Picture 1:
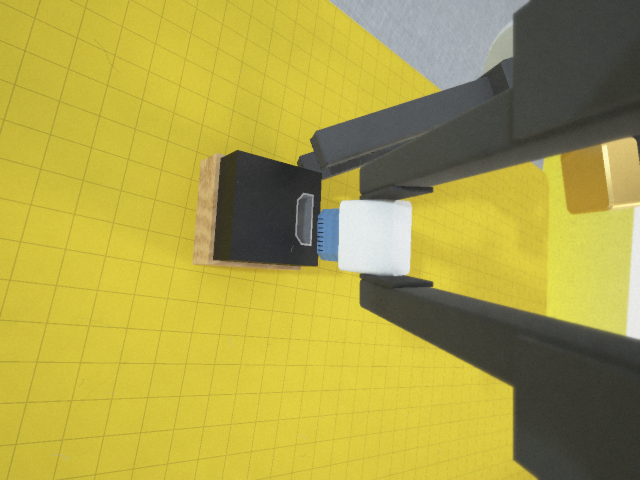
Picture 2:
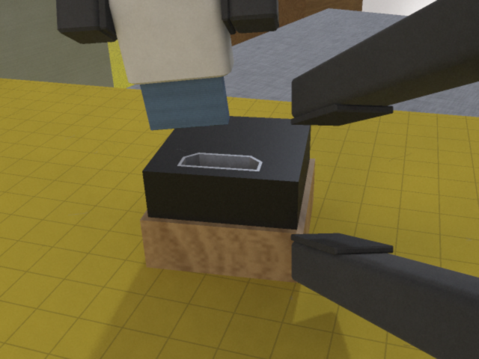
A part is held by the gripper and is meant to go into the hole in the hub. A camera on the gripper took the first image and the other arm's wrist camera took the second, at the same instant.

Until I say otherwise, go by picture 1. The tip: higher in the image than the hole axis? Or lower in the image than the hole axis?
lower

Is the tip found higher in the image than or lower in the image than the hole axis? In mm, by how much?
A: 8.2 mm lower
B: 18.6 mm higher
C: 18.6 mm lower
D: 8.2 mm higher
A

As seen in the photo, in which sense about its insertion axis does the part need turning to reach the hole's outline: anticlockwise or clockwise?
clockwise

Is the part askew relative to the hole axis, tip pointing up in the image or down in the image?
up

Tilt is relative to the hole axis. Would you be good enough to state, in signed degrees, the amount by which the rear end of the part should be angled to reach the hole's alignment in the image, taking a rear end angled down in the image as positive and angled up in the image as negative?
-5.8°

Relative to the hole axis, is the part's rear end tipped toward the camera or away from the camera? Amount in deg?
away, 2.8°

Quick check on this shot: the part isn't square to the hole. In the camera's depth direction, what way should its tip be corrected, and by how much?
Away from the camera, 2.8°
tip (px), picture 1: (323, 234)
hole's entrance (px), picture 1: (304, 218)
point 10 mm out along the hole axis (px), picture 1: (317, 216)
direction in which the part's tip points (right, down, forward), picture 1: [-0.69, -0.04, 0.73]
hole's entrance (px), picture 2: (221, 161)
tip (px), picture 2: (191, 122)
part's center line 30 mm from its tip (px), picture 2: (171, 19)
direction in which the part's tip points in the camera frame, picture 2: [0.13, 0.85, 0.52]
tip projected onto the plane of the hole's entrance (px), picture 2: (194, 161)
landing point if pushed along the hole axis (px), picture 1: (305, 236)
